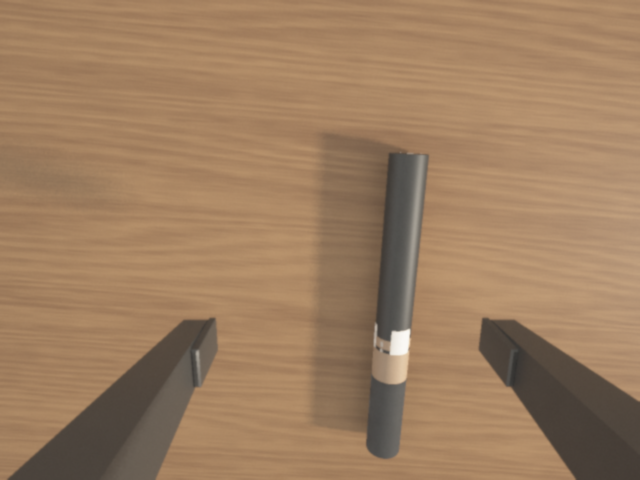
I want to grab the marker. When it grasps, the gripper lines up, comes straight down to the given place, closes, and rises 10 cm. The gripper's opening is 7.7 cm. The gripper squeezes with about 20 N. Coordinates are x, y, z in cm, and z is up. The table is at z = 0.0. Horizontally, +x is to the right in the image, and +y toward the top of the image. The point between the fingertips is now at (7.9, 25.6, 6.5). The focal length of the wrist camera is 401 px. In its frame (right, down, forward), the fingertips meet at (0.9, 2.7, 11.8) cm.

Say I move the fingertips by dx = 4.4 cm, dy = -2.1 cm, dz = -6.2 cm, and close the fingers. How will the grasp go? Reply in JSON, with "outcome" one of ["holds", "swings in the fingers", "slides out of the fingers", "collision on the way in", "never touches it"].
{"outcome": "holds"}

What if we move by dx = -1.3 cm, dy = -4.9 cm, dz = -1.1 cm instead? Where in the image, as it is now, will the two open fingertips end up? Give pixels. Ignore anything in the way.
(197, 446) and (416, 445)

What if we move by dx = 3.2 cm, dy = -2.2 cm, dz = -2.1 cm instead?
(326, 360) and (539, 360)
